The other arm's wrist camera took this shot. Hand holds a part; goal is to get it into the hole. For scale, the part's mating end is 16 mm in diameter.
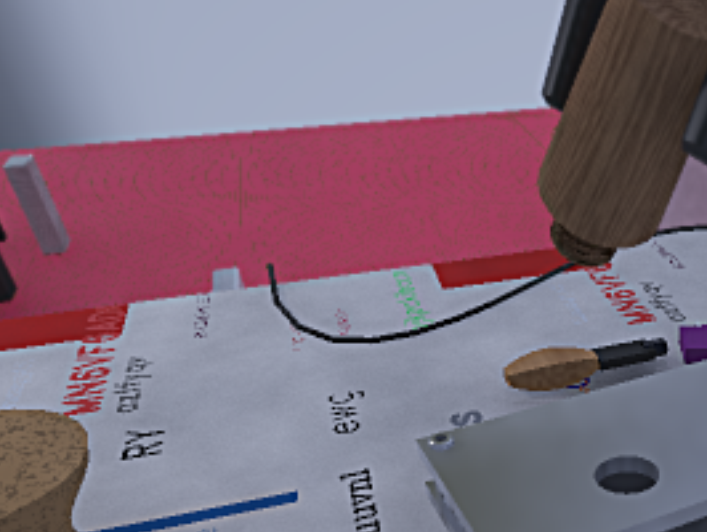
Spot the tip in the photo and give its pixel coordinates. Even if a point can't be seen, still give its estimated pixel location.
(582, 241)
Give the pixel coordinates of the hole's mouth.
(627, 474)
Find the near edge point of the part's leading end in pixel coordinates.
(578, 265)
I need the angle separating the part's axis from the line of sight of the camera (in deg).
46 deg
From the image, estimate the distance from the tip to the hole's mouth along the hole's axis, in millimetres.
54 mm
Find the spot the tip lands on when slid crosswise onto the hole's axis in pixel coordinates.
(622, 268)
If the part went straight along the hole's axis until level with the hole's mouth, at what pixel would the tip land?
(592, 440)
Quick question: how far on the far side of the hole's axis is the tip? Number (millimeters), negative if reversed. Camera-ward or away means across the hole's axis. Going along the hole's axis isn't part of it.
16
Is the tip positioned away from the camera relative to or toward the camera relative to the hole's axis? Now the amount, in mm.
away, 16 mm
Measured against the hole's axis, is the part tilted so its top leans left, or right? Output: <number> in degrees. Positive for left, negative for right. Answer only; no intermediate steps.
-19
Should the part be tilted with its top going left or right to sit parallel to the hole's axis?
left
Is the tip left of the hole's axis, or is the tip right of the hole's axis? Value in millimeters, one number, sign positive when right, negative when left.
-9
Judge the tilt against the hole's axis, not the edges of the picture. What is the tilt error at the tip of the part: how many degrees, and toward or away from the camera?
27° away from the camera
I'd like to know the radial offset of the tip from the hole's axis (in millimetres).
18 mm
